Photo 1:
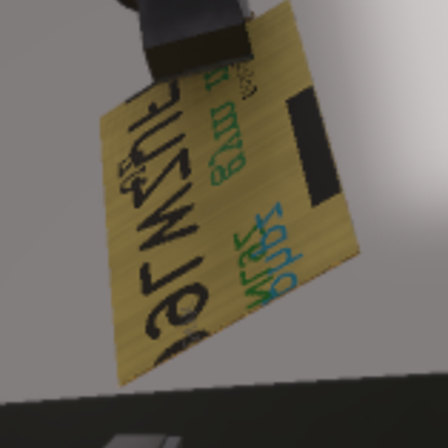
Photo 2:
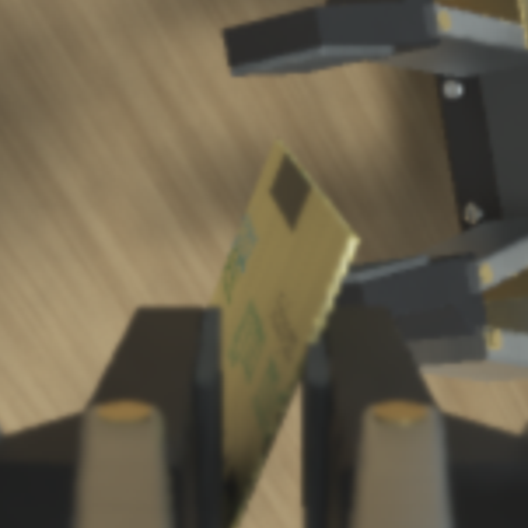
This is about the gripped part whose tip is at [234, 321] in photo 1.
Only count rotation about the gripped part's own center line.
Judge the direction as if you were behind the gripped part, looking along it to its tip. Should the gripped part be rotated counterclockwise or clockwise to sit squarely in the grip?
counterclockwise
